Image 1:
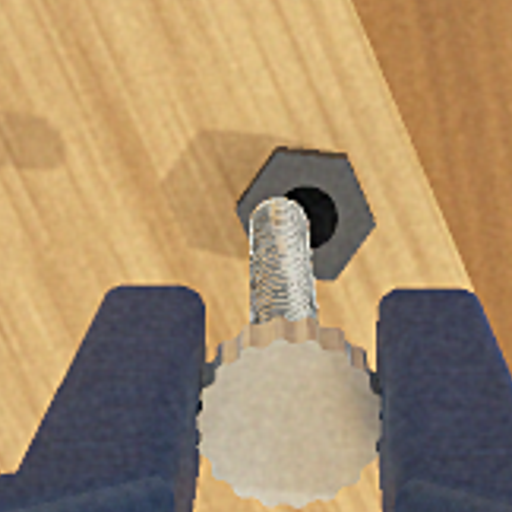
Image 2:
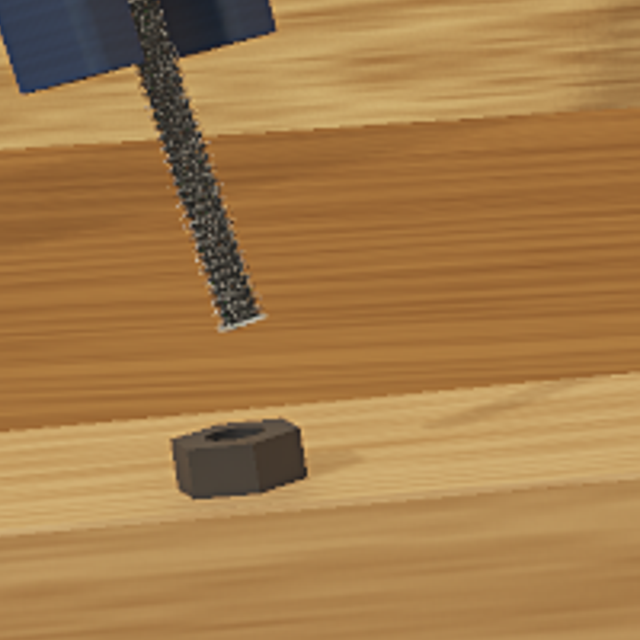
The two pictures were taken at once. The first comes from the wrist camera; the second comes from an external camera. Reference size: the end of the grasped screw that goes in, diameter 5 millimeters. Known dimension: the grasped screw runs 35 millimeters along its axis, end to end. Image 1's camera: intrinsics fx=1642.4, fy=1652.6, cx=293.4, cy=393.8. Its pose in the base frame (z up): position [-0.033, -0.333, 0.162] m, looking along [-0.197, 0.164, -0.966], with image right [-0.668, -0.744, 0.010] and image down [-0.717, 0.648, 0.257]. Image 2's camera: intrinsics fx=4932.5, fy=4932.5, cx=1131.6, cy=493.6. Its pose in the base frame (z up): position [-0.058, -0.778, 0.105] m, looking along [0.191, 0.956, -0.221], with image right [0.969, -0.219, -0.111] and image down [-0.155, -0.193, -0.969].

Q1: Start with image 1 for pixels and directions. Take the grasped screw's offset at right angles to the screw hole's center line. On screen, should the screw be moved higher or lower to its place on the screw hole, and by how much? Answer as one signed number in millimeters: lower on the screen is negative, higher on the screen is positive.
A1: -0.9 mm

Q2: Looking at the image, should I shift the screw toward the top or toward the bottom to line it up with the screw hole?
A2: Shift it toward the bottom of the image.

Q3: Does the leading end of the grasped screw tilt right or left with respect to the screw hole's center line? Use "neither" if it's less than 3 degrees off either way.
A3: neither

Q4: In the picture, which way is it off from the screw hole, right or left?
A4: left

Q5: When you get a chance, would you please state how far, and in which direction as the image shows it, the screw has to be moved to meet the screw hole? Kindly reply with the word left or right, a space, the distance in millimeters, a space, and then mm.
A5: right 2.4 mm

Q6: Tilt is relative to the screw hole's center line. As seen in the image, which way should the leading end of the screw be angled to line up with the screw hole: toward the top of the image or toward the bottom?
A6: bottom

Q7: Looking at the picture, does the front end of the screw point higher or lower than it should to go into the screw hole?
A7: higher
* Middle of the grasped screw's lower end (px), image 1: [278, 225]
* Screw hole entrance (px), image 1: [305, 218]
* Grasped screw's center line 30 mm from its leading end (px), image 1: [287, 388]
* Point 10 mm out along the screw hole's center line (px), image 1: [308, 236]
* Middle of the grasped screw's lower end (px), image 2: [243, 325]
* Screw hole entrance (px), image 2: [235, 433]
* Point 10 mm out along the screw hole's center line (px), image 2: [218, 328]
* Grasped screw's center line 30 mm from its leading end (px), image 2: [140, 15]
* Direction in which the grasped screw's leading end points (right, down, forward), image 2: [0.29, 0.95, 0.13]
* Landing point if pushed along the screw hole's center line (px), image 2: [259, 427]
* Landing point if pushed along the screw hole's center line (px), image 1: [278, 207]

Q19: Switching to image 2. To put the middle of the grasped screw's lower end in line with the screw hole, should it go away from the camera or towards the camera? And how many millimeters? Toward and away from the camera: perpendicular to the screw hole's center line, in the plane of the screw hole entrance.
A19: Towards, 1.2 mm

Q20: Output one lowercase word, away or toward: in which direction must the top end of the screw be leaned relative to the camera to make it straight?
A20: toward

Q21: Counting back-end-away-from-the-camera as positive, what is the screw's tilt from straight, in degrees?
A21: 7 degrees
